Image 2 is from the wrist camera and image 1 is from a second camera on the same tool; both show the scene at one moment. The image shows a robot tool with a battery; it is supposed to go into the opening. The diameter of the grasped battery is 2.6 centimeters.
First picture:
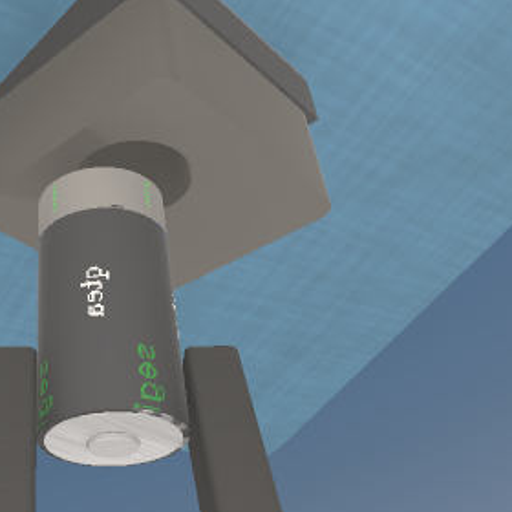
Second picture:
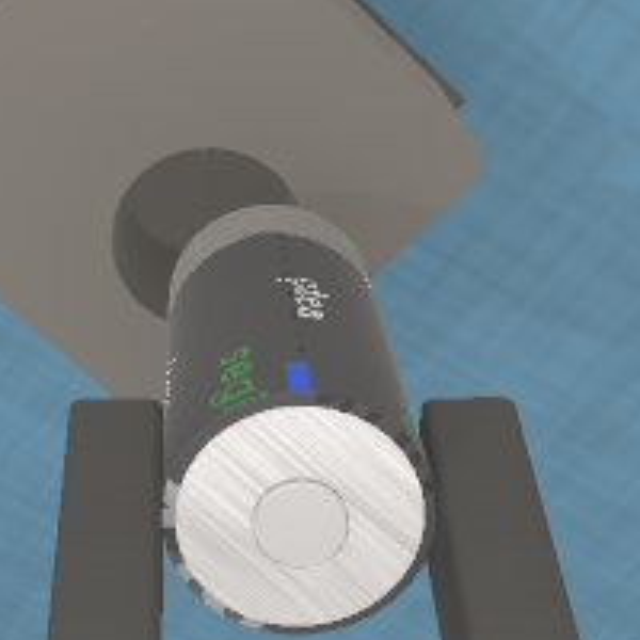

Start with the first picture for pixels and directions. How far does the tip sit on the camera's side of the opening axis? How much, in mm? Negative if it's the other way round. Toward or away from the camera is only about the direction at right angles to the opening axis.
4.8
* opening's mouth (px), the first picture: (132, 180)
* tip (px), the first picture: (100, 205)
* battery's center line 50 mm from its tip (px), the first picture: (113, 441)
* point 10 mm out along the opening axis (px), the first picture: (135, 216)
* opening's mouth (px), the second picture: (208, 240)
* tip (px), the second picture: (269, 297)
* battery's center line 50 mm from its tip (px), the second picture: (299, 519)
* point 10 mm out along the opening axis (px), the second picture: (209, 269)
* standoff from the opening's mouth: 10.0 mm
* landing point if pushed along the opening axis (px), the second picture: (265, 267)
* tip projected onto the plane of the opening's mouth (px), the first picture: (98, 169)
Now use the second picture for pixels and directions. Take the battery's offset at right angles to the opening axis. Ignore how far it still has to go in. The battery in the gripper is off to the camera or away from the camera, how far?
Away from the camera, 4.6 mm.
